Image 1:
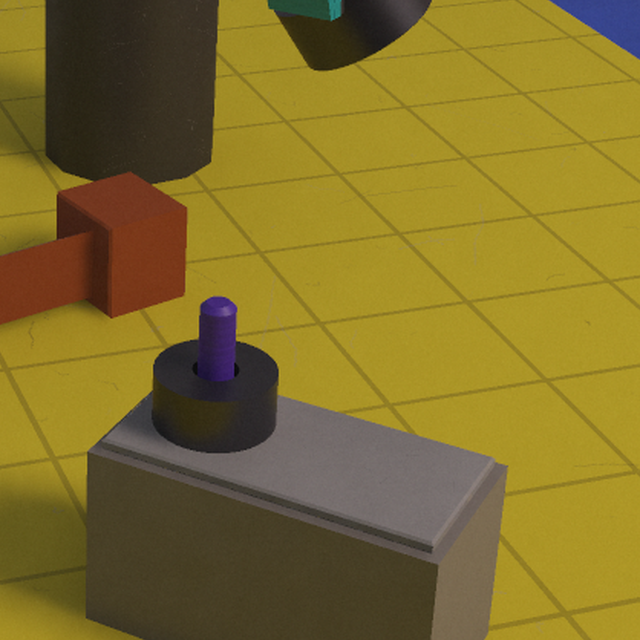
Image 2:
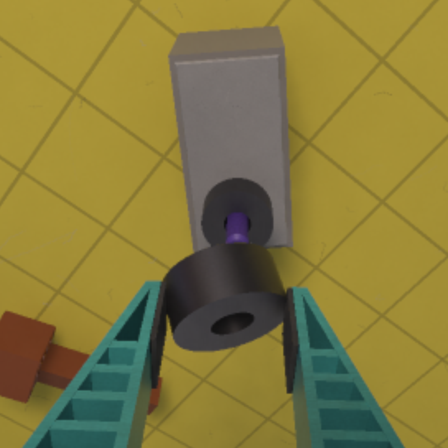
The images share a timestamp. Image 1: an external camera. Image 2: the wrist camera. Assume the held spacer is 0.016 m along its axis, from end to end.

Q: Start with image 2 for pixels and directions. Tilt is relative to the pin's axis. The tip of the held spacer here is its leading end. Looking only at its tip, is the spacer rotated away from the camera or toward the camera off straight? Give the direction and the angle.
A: Toward the camera, 29°
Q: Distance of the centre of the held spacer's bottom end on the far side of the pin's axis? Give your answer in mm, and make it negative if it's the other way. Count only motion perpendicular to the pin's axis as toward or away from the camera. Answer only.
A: -35.8
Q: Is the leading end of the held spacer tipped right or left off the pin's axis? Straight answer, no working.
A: left
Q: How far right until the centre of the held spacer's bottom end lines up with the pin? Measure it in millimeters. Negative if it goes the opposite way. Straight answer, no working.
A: 6.4
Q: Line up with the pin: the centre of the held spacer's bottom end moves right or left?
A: right
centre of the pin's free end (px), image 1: (218, 301)
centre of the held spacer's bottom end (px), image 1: (369, 28)
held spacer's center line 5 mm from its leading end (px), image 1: (359, 12)
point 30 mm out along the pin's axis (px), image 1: (222, 201)
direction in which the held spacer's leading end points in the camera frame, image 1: [0.54, 0.77, 0.32]
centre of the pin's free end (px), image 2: (237, 245)
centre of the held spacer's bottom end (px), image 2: (218, 275)
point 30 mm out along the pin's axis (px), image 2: (236, 281)
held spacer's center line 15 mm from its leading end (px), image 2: (231, 319)
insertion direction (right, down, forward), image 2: [-0.01, -0.48, 0.88]
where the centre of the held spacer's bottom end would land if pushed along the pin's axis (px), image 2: (225, 170)
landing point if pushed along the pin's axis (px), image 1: (346, 332)
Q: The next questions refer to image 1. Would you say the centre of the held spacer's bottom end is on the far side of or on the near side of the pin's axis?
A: near side
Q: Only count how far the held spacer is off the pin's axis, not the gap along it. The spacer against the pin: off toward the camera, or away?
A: toward the camera
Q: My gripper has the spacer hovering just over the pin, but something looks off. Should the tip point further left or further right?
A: Further left.
